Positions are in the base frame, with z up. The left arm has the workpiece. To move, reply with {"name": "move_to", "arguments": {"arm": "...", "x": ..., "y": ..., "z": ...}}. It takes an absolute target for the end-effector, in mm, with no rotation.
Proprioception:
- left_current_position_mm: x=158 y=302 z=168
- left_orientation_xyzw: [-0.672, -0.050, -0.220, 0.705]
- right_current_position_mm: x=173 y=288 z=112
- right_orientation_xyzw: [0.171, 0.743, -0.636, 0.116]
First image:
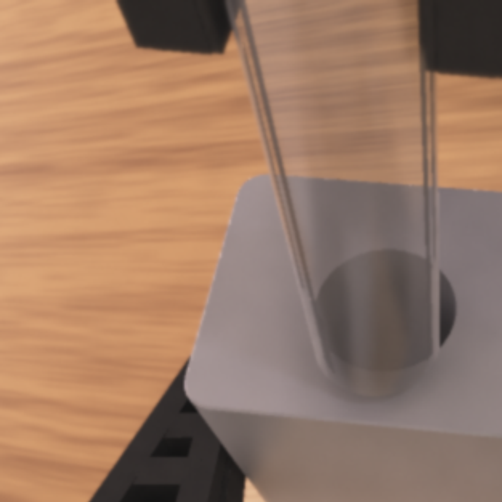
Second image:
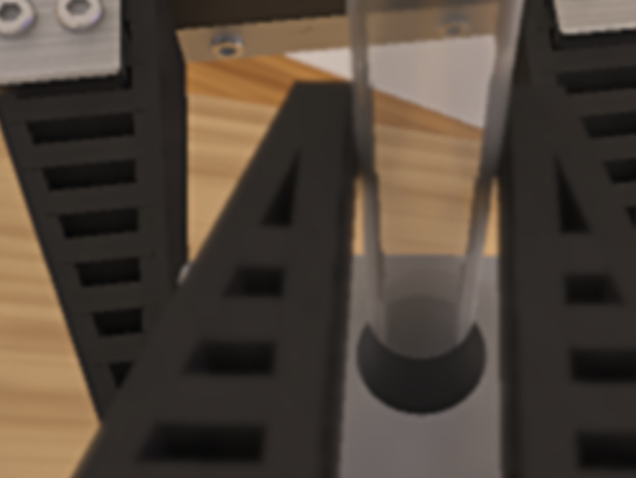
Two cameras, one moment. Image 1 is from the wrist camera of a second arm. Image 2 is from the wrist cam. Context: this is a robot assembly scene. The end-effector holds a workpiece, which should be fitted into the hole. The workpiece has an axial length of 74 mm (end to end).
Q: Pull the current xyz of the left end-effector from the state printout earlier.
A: x=158 y=302 z=168
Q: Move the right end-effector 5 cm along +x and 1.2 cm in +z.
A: {"name": "move_to", "arguments": {"arm": "right", "x": 223, "y": 288, "z": 124}}
